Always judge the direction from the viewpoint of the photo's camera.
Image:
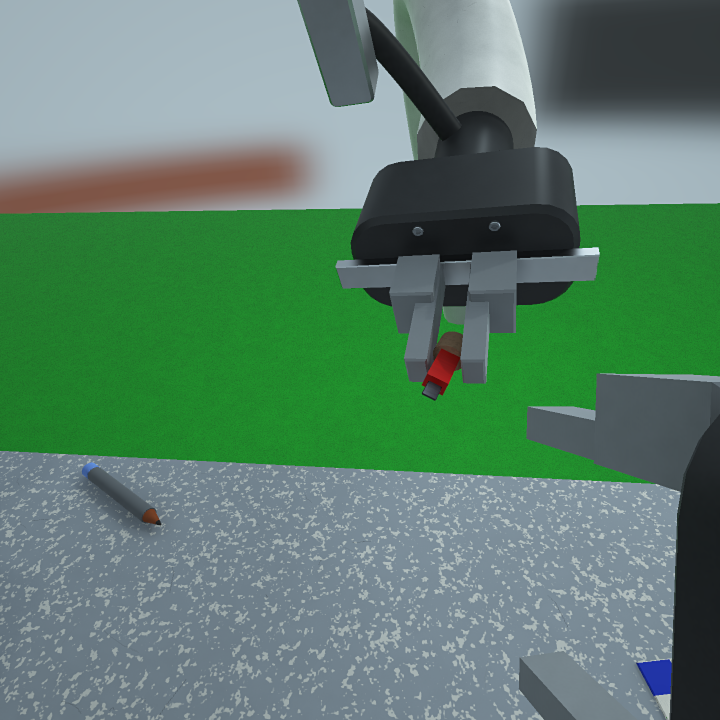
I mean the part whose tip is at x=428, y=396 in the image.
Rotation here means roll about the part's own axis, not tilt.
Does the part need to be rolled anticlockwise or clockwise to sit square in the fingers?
anticlockwise
